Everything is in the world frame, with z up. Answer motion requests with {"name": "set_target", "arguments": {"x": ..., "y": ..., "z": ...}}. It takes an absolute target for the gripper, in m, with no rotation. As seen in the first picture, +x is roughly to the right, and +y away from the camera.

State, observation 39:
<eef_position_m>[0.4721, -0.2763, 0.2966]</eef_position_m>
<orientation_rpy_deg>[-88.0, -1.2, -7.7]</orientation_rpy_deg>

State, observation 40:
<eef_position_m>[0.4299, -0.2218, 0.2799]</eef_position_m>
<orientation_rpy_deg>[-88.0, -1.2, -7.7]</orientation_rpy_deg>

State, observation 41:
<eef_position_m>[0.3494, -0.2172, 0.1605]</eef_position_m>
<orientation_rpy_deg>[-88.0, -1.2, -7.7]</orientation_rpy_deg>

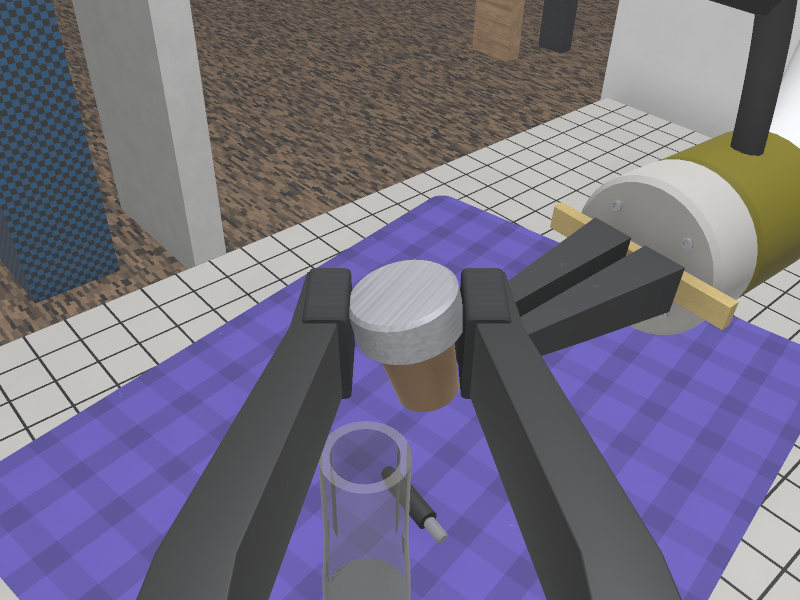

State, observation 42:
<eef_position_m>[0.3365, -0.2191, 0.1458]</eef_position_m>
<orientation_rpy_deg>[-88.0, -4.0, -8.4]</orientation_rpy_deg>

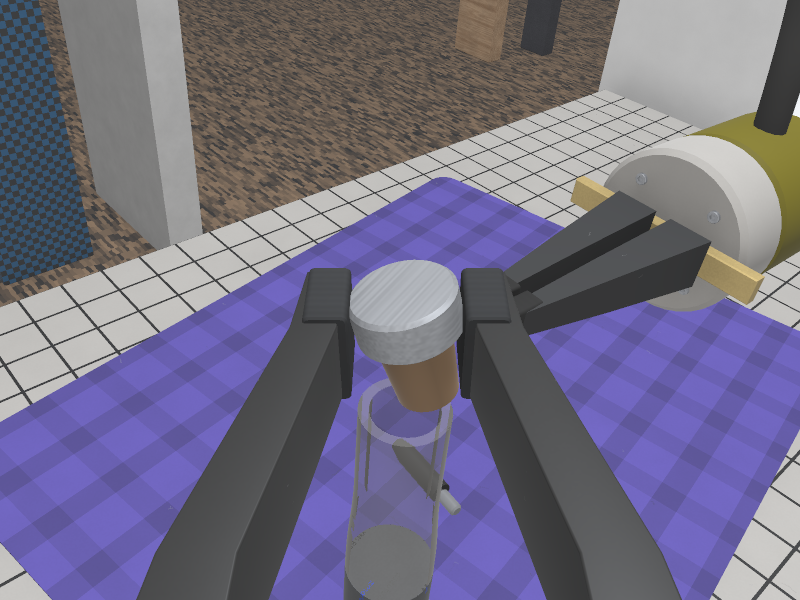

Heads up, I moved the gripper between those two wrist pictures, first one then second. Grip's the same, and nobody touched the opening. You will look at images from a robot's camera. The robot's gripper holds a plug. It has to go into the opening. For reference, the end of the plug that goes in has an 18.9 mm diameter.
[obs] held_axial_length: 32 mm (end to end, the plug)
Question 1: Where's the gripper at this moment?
[0.3365, -0.2191, 0.1458]
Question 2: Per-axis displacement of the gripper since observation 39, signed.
[-0.1356, 0.0572, -0.1508]
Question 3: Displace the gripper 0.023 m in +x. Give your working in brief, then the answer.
Now at [0.3365, -0.2191, 0.1458]
Move by [0.0230, 0.0000, 0.0000]
x: 0.3365 + 0.0230 = 0.3595
y: -0.2191 + 0.0000 = -0.2191
z: 0.1458 + 0.0000 = 0.1458
Answer: {"name": "set_target", "arguments": {"x": 0.3595, "y": -0.2191, "z": 0.1458}}
